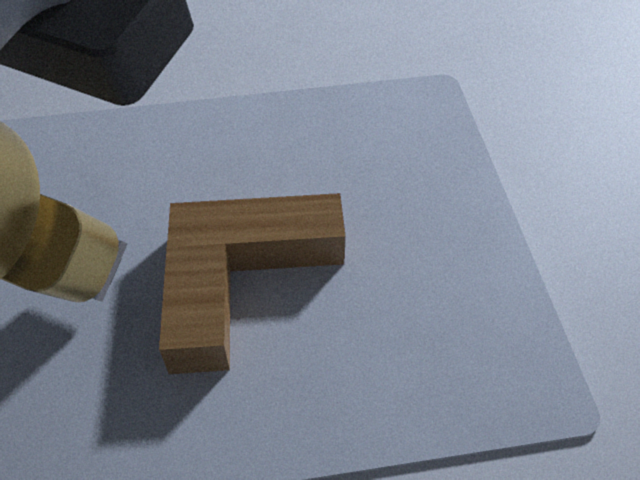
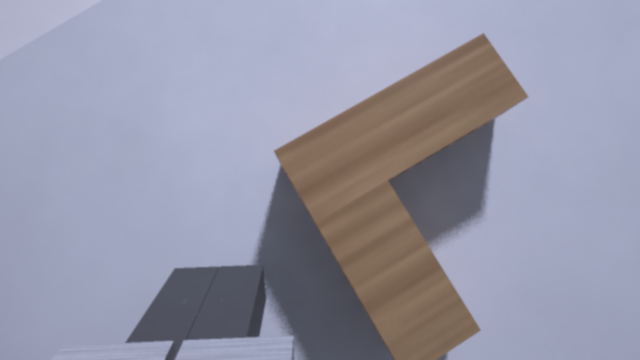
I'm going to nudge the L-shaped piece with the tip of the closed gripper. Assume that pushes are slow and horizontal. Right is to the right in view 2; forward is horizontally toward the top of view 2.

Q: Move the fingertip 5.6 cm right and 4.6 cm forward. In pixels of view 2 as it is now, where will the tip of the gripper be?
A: [391, 142]

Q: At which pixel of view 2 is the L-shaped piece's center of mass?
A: [393, 185]

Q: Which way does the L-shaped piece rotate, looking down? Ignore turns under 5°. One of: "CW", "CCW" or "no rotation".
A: CW
